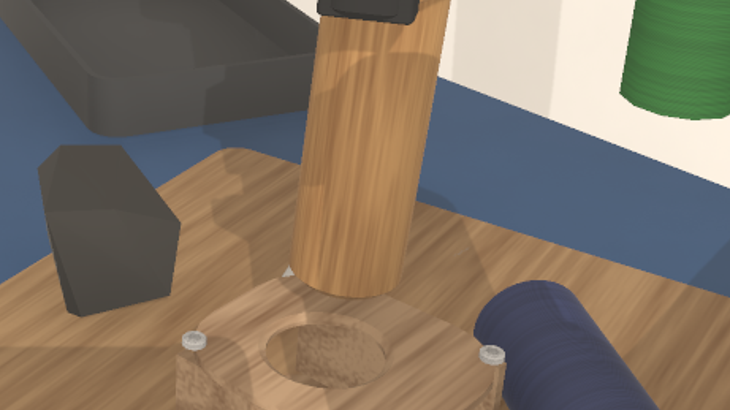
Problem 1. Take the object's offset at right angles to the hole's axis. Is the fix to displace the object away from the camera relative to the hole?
No
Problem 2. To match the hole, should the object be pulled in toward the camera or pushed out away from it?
Pulled in
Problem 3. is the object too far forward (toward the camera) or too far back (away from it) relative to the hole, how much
too far back, 13 mm
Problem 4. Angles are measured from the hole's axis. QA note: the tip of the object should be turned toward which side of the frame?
Right
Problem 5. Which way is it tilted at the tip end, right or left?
left
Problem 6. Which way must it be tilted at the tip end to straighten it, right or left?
right
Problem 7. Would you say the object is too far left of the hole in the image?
No
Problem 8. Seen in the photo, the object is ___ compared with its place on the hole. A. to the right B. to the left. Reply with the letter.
A
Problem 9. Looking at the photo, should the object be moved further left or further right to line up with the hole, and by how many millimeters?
Further left, 3 mm
